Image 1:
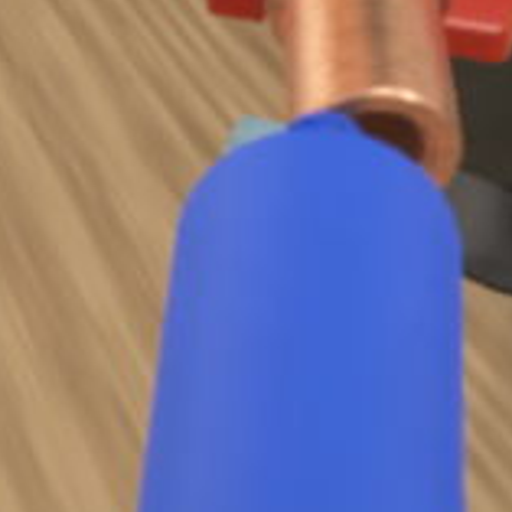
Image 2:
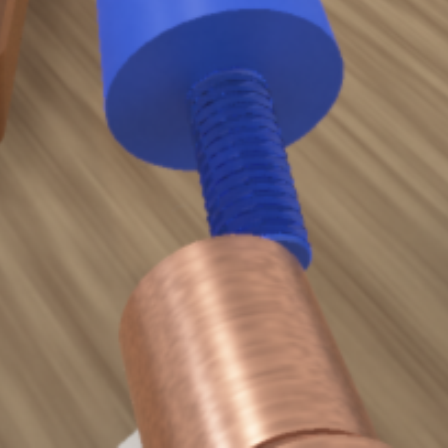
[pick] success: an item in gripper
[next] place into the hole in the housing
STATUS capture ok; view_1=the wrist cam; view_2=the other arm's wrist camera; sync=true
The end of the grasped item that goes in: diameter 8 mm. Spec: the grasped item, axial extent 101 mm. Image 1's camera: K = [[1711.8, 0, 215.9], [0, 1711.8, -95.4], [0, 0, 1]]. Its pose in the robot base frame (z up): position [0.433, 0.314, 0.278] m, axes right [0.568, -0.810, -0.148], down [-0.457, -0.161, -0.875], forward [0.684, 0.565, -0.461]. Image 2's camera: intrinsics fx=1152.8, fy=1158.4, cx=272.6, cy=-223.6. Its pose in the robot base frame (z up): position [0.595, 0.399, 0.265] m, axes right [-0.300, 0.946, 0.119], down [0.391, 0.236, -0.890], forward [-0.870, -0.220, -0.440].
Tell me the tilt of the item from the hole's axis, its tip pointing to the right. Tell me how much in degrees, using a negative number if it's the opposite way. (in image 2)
-8
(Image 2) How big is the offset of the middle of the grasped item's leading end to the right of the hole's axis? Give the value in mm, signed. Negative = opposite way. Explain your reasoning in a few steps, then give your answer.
Tip at (266, 267), hole at (215, 313)
Gap along the axis ≈ 1.2 mm
Pushed straight in, it lands at (270, 278)
Its miss has a component of 64.2 px to the right
Scale that way ≈ 12.91 px/mm
Offset = 64.2 / 12.91 = 5.0 mm
Answer: 5.0
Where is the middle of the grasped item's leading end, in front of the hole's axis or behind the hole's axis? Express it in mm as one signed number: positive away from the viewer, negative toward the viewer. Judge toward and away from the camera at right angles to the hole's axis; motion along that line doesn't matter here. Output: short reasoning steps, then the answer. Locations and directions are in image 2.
Image 2: tip at (266, 267), hole at (215, 313)
Image 1: tip at (323, 149), hole at (375, 155)
Let g be the gap along the axis, d the offset away from image 2's camera, and s the offset to the right in image 2
s ≈ 5.0 mm
In image 2 it looks 1.6 mm out along the axis: 0.71 g - 0.7 d + 0.02 s = 1.6
In image 1 it looks -0.9 mm out along the axis: 0.71 g + 0.67 d - 0.22 s = -0.9
Solving: g = 1.2 mm, d = -0.9 mm
Answer: -0.9
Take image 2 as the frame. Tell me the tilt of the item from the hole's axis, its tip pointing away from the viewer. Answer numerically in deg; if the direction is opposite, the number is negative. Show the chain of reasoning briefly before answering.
Tip at (266, 267)
20 mm back along its center line: (221, 72)
If it were straight, that would be at (207, 121)
The difference has a component of 45.4 px toward the viewer
At about 8.73 px/mm, that's 45.4 / 8.73 = 5.2 mm
Its tail end leans asin(5.2 / 20) = 15° that way, so its tip points away from the viewer
Answer: 15
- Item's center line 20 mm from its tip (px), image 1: (316, 274)
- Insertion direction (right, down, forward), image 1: [0.00, -0.60, 0.80]
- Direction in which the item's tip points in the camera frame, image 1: [0.09, -0.34, 0.93]
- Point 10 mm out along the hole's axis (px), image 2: (186, 227)
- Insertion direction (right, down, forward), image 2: [0.29, 0.32, -0.90]
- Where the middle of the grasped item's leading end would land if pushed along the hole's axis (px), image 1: (323, 140)
